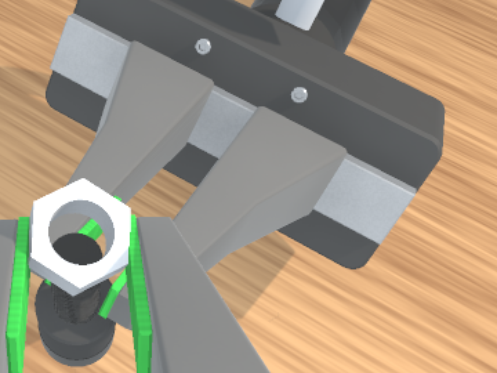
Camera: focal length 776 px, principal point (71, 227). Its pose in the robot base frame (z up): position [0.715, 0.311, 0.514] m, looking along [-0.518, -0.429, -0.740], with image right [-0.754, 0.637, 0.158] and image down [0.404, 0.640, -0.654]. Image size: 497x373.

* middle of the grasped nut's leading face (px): (74, 243)
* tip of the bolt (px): (75, 257)
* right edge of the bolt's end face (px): (102, 257)
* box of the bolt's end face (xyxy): [48, 232, 102, 284]
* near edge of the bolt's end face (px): (75, 284)
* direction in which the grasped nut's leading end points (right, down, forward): [-0.13, 0.24, 0.96]
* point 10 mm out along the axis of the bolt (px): (74, 239)
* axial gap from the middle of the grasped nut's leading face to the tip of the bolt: 3 mm
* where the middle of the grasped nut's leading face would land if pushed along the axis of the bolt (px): (74, 248)

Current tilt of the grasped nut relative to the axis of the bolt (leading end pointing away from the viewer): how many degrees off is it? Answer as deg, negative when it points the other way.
6

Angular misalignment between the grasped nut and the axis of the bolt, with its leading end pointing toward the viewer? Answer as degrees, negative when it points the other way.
-6

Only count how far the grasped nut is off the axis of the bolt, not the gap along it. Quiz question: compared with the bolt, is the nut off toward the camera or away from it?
Away from it

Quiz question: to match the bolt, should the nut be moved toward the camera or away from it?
Toward it

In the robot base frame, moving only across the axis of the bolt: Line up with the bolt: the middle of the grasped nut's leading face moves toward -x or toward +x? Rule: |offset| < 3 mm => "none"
none

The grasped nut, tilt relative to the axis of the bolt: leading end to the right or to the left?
left

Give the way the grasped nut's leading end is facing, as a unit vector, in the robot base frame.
[-0.31, -0.34, -0.89]

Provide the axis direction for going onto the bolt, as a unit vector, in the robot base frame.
[-0.36, -0.18, -0.92]

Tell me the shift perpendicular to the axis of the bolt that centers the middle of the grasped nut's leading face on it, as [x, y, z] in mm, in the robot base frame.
[0.9, 1.3, -0.6]
